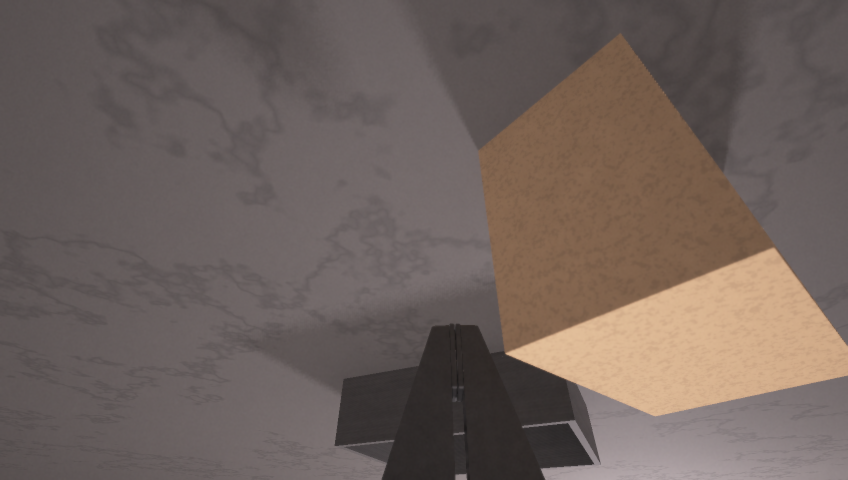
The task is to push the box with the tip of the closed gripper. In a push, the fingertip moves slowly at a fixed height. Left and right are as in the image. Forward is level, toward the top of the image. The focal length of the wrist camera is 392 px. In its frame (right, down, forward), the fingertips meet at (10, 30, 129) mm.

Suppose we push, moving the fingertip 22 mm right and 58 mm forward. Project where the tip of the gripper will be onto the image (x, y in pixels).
(573, 209)

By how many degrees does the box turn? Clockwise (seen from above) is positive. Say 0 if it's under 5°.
44

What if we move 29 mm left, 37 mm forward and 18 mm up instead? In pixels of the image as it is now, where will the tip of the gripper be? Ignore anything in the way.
(340, 328)

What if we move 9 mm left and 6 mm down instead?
(425, 316)

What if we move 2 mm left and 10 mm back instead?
(445, 345)
